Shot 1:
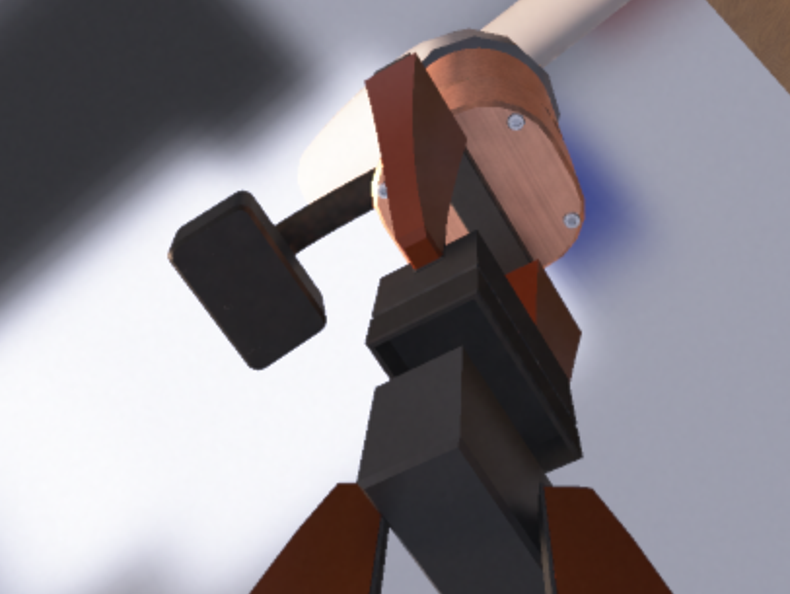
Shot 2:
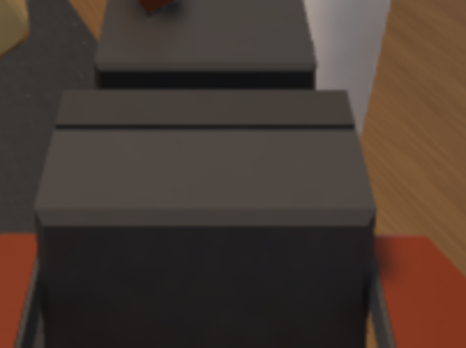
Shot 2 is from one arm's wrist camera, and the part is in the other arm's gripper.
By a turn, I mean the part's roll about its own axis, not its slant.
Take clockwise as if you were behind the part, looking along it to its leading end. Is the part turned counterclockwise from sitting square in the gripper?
Yes
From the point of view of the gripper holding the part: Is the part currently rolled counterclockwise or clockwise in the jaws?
Counterclockwise
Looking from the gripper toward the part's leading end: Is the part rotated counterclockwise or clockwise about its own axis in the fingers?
Counterclockwise
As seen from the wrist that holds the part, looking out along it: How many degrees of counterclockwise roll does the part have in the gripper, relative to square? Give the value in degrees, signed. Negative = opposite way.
29.8
